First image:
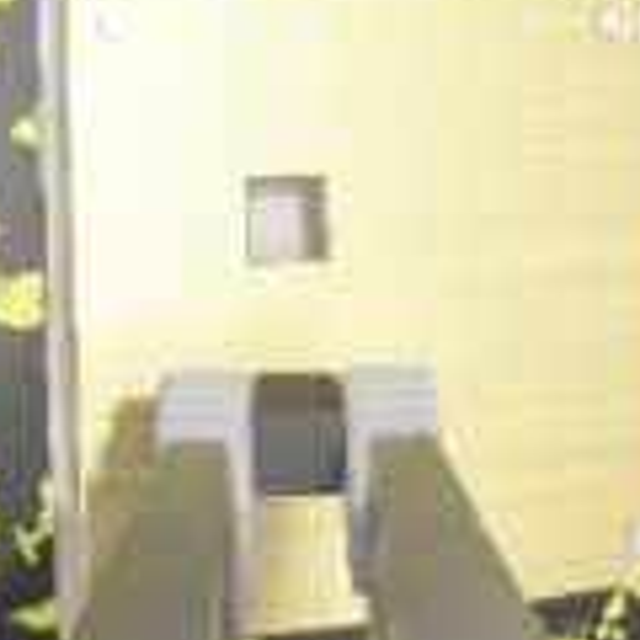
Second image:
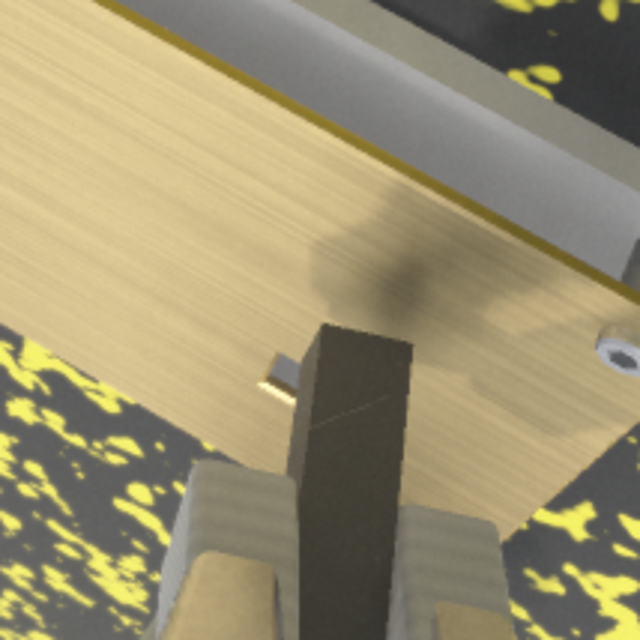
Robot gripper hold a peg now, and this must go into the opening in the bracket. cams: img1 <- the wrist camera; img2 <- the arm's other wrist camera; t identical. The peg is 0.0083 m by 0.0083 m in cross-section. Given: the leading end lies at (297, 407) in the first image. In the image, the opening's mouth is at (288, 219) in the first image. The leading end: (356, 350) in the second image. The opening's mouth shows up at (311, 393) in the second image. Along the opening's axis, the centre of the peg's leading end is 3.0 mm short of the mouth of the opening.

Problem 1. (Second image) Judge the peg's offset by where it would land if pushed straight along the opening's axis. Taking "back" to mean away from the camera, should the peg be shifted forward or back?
back
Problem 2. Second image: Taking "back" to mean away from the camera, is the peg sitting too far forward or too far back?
too far forward
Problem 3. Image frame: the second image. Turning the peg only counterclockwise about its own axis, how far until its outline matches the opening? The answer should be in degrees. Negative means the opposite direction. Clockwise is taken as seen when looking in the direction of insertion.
0
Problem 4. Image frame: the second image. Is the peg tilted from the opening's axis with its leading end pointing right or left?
Left
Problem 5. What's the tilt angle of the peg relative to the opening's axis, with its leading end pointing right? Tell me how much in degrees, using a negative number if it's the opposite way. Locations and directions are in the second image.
-18
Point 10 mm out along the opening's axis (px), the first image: (317, 215)
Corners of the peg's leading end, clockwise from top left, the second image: (322, 321), (413, 342), (388, 379), (300, 359)
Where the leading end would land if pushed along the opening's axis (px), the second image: (370, 323)
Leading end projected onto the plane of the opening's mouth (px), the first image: (288, 405)
